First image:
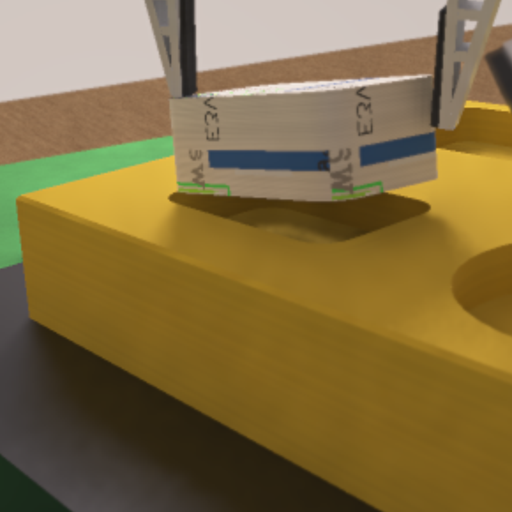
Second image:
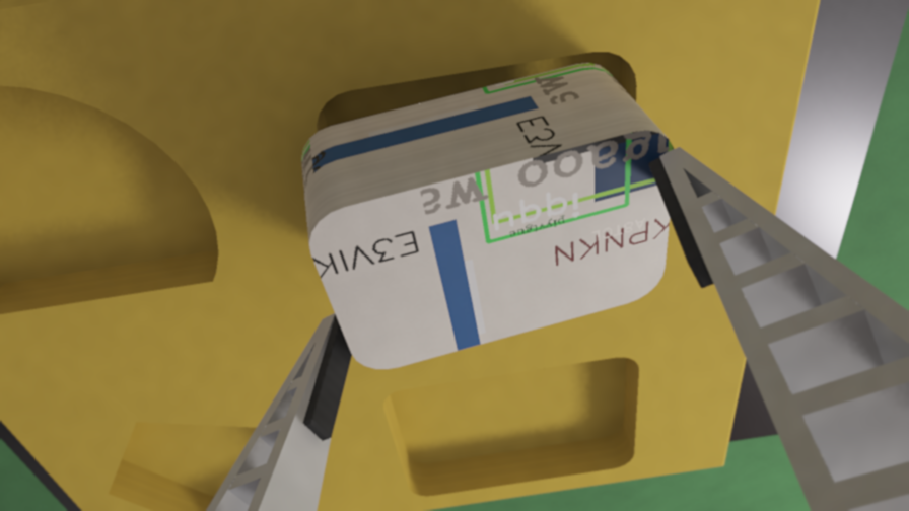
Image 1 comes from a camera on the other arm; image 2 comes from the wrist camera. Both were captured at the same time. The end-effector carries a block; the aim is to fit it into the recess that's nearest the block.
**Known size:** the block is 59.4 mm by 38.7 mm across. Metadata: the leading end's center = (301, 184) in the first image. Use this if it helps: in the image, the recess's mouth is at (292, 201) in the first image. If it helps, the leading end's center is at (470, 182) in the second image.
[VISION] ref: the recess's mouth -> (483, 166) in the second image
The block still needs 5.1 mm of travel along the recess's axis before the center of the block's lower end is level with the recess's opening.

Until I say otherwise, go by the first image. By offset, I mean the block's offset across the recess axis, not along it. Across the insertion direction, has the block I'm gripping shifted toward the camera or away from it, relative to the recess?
It has shifted toward the camera.

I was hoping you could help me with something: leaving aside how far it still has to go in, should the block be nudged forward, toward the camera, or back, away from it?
back

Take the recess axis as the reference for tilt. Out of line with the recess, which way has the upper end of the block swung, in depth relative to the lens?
Away from the lens

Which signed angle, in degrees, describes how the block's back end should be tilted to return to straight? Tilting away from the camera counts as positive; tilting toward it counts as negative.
-8.3°

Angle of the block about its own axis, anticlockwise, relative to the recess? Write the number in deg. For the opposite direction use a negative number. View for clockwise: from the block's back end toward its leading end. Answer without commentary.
1.6

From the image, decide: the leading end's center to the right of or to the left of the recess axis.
Right

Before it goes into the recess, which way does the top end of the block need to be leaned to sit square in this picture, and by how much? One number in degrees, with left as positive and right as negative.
-2.6°

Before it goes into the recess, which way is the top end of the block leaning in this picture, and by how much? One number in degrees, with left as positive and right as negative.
2.6°

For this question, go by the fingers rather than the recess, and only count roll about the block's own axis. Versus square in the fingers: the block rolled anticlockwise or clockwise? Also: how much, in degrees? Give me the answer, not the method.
24.2° clockwise

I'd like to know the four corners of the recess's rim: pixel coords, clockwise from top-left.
(155, 197), (268, 165), (445, 205), (324, 248)

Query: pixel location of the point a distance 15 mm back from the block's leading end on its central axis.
(296, 124)

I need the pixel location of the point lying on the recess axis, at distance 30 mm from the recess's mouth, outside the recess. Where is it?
(289, 83)

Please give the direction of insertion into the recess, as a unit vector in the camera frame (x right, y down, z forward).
[0.08, 0.95, 0.31]

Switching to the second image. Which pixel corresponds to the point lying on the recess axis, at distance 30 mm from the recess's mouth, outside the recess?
(503, 258)

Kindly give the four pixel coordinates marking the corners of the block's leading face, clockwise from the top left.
(290, 136), (615, 54), (612, 218), (348, 289)

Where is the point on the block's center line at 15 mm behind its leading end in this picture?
(490, 228)

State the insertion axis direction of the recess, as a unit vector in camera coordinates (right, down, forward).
[-0.08, -0.61, 0.79]

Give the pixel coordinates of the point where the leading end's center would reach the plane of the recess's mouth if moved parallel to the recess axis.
(467, 168)

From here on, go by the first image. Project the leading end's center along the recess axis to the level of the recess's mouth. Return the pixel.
(301, 203)
